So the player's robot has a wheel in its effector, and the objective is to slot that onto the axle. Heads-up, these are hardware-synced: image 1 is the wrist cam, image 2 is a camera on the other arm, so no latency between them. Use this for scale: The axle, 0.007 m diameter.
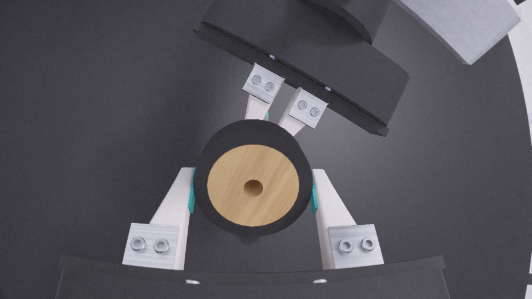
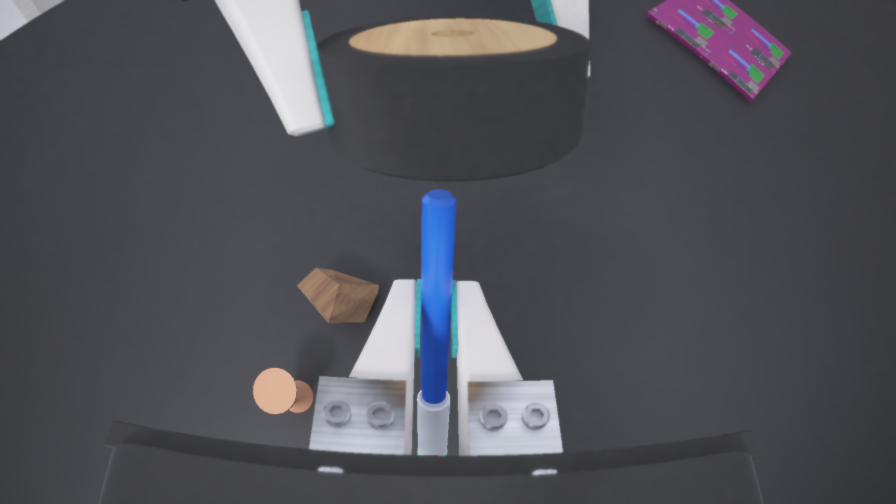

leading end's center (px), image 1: [252, 170]
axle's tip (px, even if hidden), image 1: [254, 165]
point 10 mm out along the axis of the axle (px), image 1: [253, 174]
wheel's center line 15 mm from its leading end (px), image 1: [253, 186]
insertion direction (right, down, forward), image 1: [0.03, -0.37, 0.93]
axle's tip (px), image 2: [439, 194]
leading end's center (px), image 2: [454, 125]
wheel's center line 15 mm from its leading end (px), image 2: [453, 43]
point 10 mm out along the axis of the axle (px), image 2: [440, 147]
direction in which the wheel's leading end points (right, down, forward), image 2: [0.02, 0.80, 0.61]
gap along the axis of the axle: 16 mm
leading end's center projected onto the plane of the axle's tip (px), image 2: [451, 204]
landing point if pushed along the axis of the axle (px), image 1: [255, 155]
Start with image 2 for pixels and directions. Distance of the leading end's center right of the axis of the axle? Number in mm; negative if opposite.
2
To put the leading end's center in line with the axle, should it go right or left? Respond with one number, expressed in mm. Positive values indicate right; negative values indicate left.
-2
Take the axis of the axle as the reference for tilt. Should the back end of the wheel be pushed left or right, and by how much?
Right, 3°
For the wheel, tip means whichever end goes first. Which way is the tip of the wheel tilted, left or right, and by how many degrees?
Right, 3 degrees
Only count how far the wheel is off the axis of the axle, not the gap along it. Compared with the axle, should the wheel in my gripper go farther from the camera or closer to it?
It should go farther from the camera.
